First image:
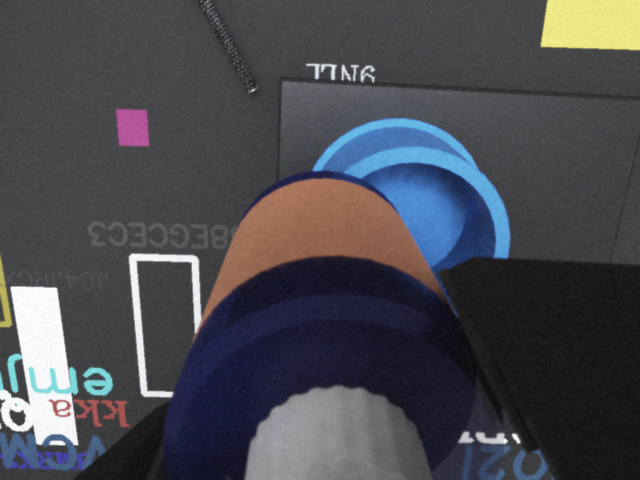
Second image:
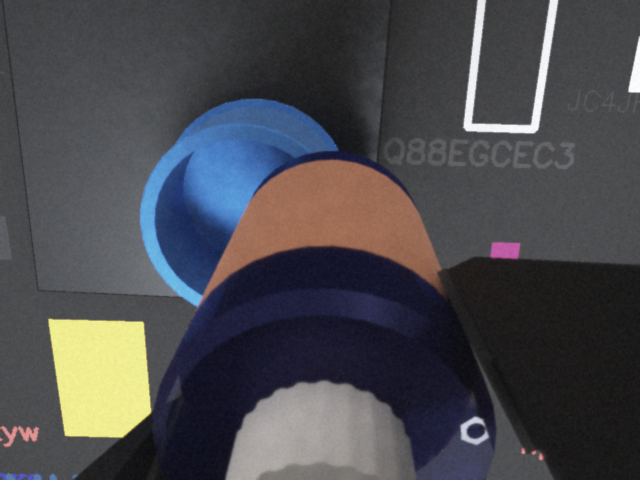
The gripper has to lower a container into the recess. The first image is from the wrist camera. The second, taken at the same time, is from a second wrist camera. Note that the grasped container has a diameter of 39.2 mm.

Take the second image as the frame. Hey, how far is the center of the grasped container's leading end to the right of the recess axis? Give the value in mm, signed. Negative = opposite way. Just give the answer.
20.0
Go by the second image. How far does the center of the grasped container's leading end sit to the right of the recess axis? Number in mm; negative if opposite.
20.0
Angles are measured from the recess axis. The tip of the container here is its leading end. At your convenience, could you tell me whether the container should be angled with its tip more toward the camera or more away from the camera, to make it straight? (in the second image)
Away
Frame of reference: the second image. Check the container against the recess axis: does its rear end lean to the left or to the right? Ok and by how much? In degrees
Left, 1°
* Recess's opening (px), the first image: (408, 248)
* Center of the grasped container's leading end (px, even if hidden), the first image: (321, 254)
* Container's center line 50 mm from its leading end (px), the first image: (329, 371)
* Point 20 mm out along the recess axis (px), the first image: (422, 282)
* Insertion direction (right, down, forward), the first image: [0.00, -0.34, 0.94]
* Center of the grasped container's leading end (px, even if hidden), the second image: (331, 236)
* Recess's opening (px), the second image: (243, 227)
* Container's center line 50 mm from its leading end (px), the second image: (326, 359)
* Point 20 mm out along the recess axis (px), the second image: (229, 259)
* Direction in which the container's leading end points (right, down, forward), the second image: [0.03, -0.36, 0.93]
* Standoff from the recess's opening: 5.1 mm
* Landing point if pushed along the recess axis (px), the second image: (331, 228)
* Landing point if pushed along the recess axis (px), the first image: (321, 247)
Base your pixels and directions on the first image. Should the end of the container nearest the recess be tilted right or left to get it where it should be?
right
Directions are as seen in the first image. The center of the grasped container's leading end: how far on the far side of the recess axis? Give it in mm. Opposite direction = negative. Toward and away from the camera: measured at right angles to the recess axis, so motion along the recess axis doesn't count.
-4.4
